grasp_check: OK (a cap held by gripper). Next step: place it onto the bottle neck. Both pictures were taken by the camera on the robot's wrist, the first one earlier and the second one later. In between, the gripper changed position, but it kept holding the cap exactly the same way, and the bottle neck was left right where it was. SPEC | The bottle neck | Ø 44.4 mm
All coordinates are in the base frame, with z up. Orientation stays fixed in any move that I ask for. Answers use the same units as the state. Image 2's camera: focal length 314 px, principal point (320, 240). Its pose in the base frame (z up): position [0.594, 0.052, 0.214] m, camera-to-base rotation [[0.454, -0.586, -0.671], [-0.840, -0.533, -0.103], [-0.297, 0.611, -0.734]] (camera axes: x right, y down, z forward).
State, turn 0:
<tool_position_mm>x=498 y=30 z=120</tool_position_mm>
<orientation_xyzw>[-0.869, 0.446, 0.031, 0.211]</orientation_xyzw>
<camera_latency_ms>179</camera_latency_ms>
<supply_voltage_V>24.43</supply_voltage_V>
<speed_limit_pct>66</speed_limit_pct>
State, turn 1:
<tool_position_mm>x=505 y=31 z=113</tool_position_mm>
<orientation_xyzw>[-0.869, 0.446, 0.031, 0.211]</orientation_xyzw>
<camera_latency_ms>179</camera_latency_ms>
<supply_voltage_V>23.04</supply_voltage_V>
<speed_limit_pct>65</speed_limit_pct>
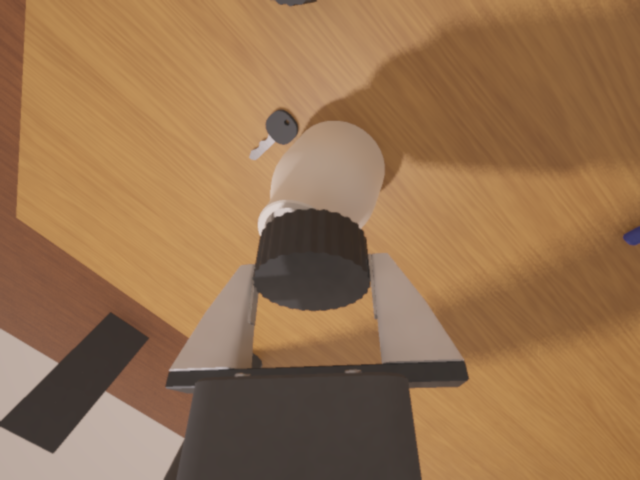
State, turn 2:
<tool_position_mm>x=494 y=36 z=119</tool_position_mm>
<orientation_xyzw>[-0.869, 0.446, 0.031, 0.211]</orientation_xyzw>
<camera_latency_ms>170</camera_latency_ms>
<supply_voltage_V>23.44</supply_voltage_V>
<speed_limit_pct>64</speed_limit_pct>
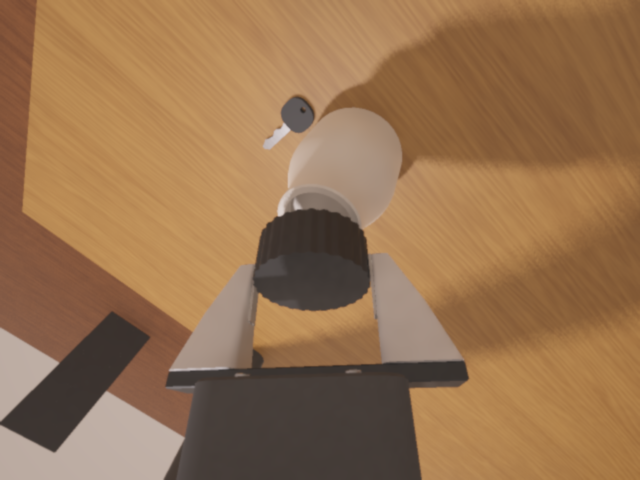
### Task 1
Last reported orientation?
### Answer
[-0.869, 0.446, 0.031, 0.211]

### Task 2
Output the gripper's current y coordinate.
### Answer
36

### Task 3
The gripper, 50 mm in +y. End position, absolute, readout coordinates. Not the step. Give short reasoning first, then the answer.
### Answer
Now at x=494 y=36 z=119
Move by x=0 y=50 z=0
x: 494 + 0 = 494
y: 36 + 50 = 86
z: 119 + 0 = 119
Answer: x=494 y=86 z=119

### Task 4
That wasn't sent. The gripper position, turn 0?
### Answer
x=498 y=30 z=120
